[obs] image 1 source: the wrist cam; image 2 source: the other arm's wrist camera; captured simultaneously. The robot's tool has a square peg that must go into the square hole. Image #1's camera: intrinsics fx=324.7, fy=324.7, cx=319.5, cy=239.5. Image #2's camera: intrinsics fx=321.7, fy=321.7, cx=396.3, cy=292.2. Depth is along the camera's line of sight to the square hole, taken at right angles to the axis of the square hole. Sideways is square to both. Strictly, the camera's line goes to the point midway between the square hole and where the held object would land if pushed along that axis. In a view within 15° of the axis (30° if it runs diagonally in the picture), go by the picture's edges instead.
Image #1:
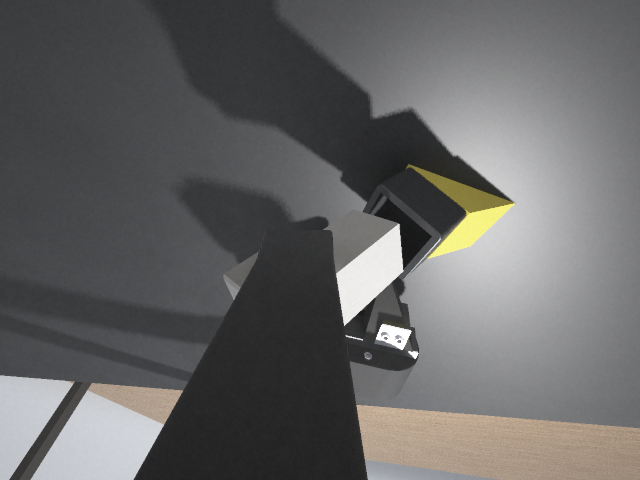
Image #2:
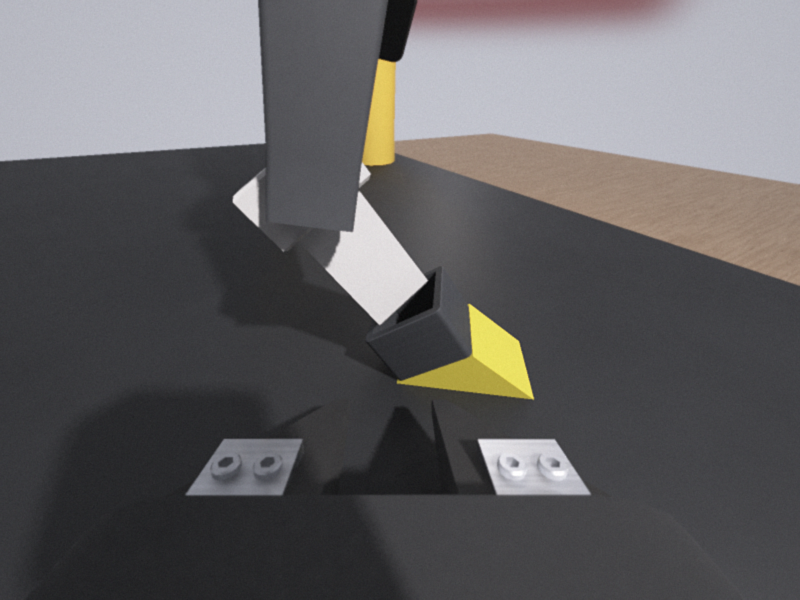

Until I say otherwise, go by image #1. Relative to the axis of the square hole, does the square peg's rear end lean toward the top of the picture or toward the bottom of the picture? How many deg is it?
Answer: down, 2°

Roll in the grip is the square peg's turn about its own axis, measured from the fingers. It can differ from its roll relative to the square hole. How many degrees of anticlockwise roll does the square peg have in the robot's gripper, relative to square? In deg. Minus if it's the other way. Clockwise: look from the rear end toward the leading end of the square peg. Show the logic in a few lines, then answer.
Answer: Across its leading end, its midline runs from [359, 231] to [400, 246]
Square in the fingers, that would run from [359, 228] to [400, 249]
So it's rolled about 9° anticlockwise
=> 9

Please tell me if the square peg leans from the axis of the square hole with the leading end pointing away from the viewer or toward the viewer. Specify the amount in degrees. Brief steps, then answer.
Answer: If it were straight, the square peg would be seen about 45° from end-on
It's seen about 53° from end-on
Its rear end leans 53 - 45 = 8° away from the viewer, so its leading end points toward the viewer
=> toward, 8°

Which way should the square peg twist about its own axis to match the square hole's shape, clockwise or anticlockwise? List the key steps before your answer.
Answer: Across its leading end, its midline runs from [359, 231] to [400, 246]
Matched to the square hole, that would run from [360, 221] to [398, 256]
So it's rolled about 32° anticlockwise
=> clockwise
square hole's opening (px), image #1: [391, 234]
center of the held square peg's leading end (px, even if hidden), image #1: [379, 238]
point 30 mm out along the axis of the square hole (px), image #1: [346, 268]
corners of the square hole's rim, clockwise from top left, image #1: [380, 192], [432, 236], [400, 273], [357, 233]
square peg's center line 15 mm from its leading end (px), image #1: [355, 257]
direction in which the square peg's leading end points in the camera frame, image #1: [0.72, -0.50, 0.48]
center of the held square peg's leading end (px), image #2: [393, 293]
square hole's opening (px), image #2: [405, 301]
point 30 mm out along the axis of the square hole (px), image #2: [361, 241]
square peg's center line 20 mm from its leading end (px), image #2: [361, 257]
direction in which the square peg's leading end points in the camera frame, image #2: [0.57, 0.66, 0.50]
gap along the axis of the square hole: 5.9 mm
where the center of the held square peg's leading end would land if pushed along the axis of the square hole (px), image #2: [401, 304]
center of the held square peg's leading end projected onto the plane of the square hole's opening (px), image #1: [387, 232]
